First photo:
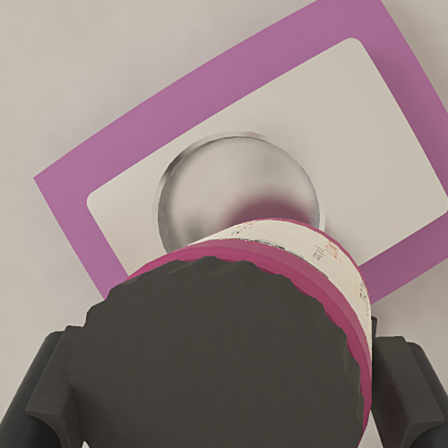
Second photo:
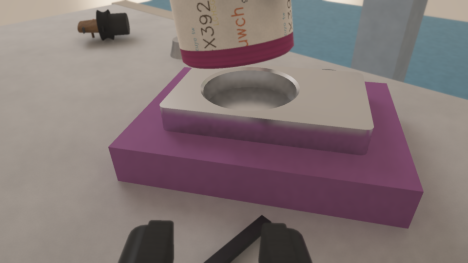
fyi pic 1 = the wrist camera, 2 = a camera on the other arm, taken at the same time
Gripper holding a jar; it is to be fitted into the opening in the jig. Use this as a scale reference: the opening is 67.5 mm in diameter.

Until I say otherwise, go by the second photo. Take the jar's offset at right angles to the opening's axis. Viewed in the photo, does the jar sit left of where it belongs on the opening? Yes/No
Yes

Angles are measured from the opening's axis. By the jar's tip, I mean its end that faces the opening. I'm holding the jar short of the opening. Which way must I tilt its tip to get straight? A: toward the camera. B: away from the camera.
B

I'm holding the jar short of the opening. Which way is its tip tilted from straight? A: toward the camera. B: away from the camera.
A

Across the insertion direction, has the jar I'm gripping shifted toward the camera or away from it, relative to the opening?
It has shifted toward the camera.

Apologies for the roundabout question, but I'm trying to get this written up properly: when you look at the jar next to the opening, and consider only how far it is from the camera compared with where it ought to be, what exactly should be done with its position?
Move it farther from the camera

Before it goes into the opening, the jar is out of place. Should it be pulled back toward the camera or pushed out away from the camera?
Pushed out

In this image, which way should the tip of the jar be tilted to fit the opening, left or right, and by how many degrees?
Left, 7 degrees

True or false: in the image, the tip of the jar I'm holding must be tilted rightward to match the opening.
False
